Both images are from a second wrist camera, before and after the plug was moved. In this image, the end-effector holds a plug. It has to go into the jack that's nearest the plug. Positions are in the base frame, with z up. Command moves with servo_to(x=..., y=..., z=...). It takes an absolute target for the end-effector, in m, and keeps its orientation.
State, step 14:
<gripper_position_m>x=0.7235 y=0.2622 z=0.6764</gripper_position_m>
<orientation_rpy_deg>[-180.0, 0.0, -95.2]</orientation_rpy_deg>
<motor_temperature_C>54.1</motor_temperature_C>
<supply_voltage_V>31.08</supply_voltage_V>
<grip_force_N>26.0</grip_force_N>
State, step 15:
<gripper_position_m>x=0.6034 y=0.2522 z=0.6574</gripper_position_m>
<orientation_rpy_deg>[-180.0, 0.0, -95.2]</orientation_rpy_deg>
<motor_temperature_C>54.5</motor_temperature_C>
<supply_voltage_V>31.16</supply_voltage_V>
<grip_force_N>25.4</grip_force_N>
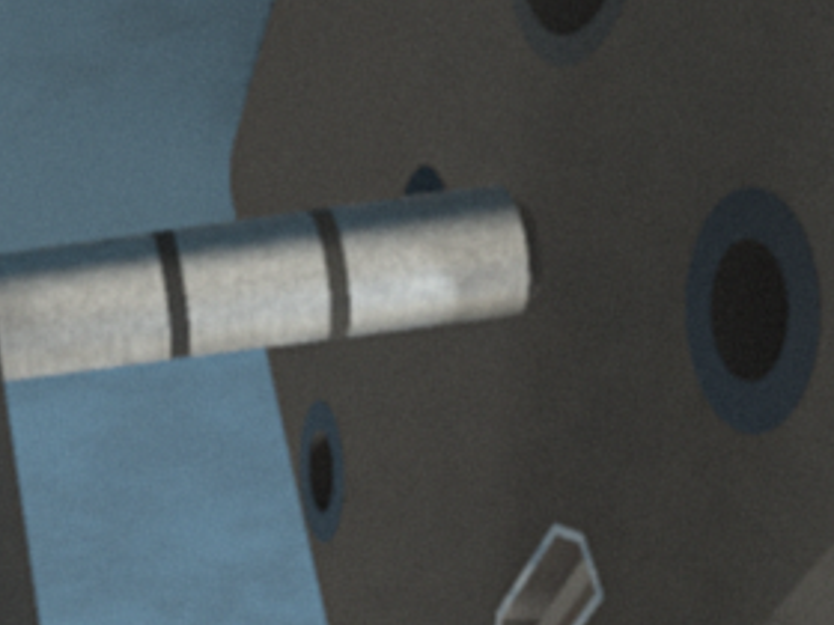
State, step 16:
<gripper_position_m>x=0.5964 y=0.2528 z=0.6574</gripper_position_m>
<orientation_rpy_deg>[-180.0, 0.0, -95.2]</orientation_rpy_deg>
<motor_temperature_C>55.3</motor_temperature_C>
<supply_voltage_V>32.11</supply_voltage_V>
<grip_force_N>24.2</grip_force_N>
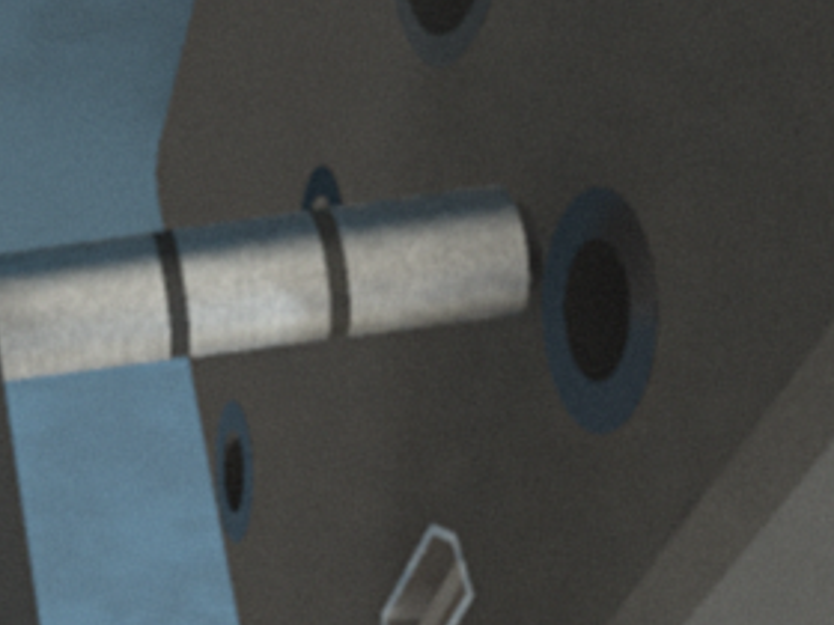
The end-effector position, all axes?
x=0.5964 y=0.2528 z=0.6574

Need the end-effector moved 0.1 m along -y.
servo_to(x=0.5964, y=0.1528, z=0.6574)

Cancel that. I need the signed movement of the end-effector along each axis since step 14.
x=-0.1271 y=-0.0094 z=-0.0190
